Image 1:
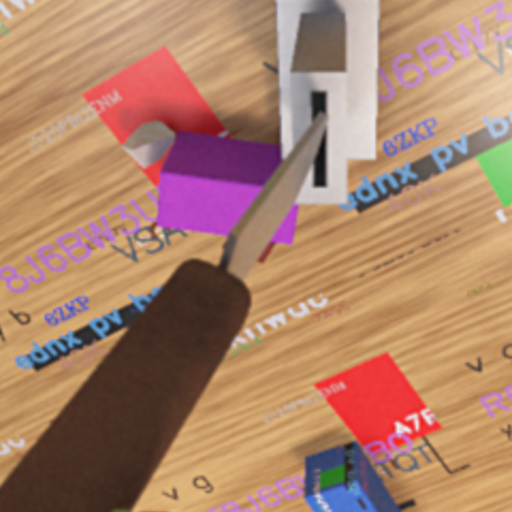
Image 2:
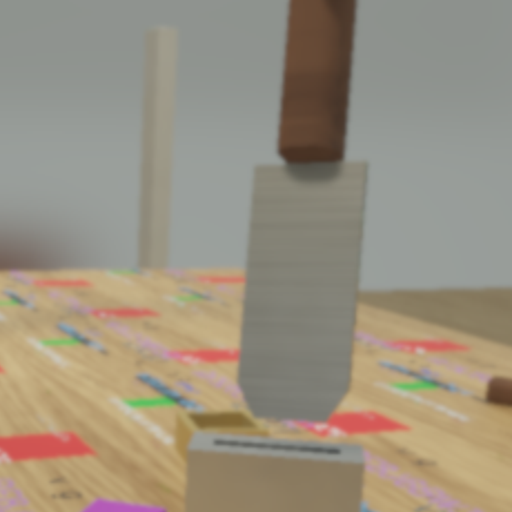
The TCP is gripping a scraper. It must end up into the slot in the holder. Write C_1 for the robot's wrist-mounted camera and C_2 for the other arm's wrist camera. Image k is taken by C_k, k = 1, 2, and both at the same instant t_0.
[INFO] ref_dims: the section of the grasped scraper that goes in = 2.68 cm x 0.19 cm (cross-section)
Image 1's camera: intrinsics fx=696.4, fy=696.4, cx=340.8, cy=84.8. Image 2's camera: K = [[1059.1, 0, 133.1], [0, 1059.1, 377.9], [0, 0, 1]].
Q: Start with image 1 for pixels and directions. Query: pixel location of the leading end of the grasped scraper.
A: (317, 143)
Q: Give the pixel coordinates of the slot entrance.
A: (319, 140)
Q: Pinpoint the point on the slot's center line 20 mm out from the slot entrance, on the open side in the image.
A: (317, 179)
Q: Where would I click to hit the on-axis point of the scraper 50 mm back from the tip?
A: (237, 258)
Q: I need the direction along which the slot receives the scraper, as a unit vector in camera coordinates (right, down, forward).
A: [0.00, -0.40, 0.92]
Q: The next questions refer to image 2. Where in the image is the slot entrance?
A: (276, 446)
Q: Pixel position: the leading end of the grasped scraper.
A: (289, 420)
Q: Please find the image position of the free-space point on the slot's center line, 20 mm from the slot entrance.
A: (281, 361)
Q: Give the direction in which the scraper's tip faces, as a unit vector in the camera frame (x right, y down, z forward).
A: [-0.09, 0.99, -0.05]
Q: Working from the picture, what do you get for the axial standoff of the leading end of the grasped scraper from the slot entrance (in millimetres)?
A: 6 mm
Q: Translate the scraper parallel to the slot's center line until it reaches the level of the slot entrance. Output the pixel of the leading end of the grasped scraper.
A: (287, 447)
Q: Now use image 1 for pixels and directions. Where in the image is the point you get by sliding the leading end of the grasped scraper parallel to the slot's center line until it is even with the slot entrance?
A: (318, 132)
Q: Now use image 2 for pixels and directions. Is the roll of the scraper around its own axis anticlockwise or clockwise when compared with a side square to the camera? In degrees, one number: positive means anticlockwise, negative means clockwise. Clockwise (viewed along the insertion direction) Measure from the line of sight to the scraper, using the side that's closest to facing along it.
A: -19
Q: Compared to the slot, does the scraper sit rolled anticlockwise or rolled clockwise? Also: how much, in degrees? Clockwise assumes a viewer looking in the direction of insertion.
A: Clockwise, 19°
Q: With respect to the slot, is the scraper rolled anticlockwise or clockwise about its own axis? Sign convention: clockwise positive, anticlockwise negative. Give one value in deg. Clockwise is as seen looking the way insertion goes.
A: 19
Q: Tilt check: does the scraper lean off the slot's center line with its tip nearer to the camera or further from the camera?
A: Nearer
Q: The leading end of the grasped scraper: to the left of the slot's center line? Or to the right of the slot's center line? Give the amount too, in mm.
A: Right, 3 mm
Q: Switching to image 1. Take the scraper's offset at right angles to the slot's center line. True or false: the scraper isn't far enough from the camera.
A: True
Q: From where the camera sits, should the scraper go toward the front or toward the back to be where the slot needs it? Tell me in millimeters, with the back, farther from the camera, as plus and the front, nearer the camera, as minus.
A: +3 mm
